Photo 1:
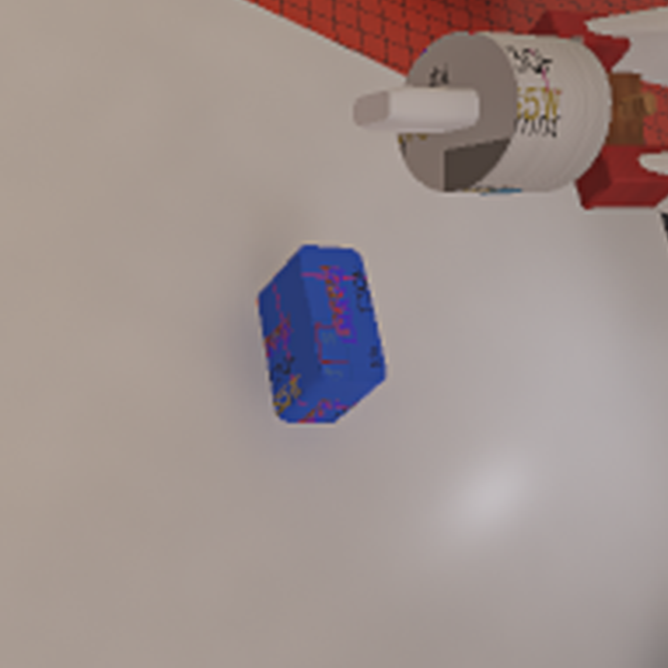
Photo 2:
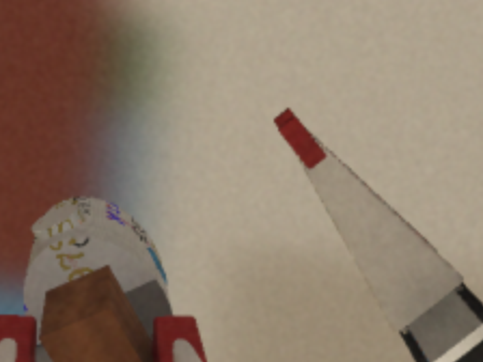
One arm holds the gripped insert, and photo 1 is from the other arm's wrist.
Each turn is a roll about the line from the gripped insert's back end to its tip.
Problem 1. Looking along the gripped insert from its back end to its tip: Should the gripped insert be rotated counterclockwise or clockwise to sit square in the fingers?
Clockwise
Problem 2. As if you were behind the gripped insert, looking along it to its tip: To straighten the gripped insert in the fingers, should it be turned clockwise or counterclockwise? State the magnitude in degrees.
27° clockwise
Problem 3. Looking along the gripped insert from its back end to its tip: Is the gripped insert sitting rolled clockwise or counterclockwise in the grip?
Counterclockwise
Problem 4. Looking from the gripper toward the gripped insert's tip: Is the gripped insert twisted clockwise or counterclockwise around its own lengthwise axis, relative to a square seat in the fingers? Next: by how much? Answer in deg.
27° counterclockwise
